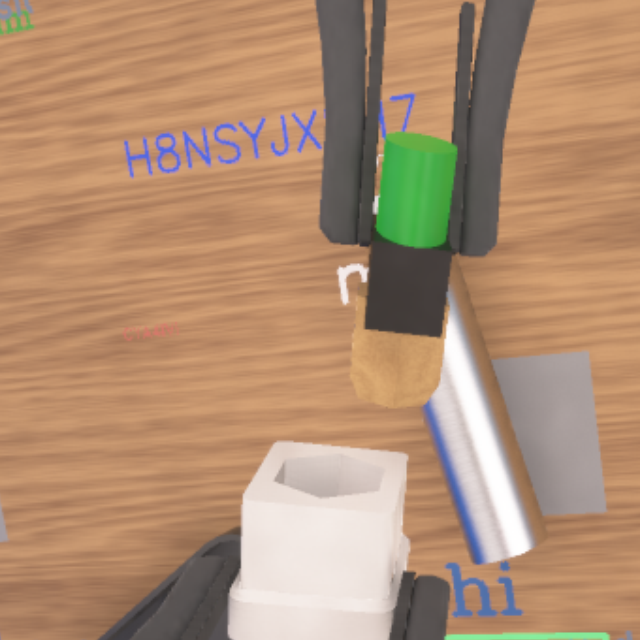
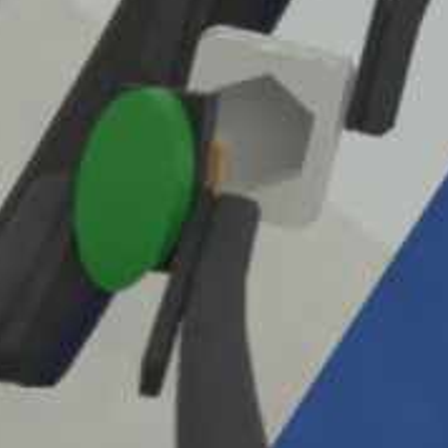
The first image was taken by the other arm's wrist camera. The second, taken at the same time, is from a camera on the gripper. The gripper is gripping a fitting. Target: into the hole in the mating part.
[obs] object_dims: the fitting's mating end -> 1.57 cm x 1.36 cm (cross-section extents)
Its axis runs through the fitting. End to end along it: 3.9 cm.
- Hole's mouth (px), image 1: (331, 474)
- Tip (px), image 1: (391, 395)
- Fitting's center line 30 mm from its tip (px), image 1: (414, 205)
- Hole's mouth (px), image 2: (254, 133)
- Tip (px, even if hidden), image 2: (181, 163)
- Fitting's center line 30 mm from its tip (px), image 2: (141, 183)
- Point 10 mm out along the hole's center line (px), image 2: (249, 140)
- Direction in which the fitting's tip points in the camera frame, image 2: [-0.07, 0.03, 1.00]
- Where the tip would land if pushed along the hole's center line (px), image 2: (191, 154)
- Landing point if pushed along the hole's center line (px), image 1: (386, 467)
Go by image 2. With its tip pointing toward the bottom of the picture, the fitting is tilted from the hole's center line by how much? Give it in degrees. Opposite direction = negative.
2
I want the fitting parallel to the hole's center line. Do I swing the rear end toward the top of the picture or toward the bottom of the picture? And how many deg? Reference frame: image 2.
Down, 2°
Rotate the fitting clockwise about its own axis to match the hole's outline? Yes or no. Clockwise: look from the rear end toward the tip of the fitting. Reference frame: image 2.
Yes
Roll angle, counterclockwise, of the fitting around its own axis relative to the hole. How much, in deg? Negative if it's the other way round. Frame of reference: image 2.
7
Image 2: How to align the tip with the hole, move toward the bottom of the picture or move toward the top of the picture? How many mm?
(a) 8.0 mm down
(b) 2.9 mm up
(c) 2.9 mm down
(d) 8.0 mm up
b
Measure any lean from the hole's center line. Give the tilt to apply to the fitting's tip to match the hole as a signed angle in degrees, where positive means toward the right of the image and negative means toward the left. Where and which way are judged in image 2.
-2°
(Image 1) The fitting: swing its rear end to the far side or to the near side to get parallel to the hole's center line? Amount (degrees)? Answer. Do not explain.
Far side, 1°
